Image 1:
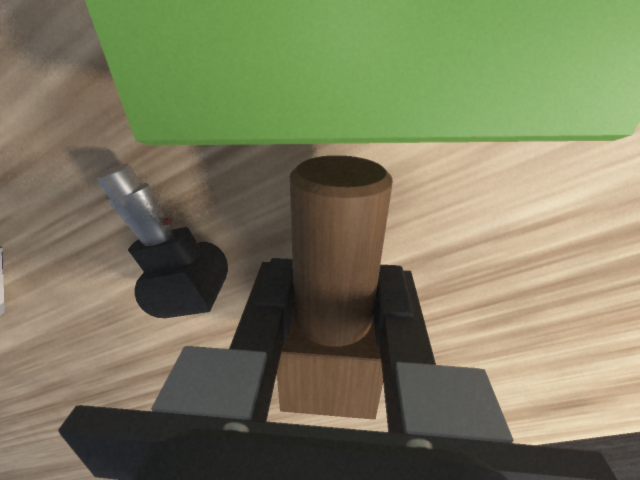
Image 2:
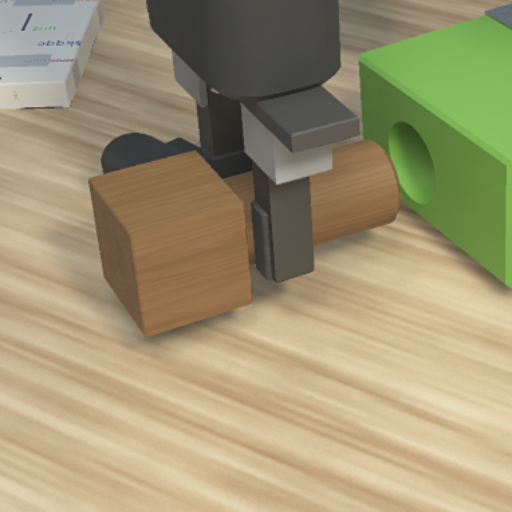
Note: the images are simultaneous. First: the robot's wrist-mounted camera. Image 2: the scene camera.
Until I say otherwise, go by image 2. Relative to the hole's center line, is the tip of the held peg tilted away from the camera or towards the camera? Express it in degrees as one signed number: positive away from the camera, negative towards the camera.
-1
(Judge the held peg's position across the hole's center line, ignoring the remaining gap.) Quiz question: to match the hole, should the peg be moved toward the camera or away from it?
Away from it
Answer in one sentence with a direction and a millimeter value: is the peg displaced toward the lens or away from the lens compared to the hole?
It is displaced 5 mm toward the lens.
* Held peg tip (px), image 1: (341, 169)
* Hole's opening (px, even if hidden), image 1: (320, 112)
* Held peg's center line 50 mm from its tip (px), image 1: (333, 299)
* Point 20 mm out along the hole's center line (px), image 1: (322, 183)
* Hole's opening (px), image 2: (411, 163)
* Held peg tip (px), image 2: (382, 180)
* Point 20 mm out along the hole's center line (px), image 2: (362, 180)
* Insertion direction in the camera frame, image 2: [0.83, -0.34, 0.44]
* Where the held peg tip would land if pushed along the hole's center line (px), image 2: (420, 166)
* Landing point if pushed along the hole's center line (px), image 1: (341, 113)
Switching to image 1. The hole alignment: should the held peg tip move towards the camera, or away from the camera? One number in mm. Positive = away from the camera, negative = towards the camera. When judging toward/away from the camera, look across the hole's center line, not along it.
1
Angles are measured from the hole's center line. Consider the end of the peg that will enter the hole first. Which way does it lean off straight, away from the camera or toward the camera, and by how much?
Away from the camera, 2°
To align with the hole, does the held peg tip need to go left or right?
Left
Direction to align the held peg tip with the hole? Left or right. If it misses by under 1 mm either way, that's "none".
Left
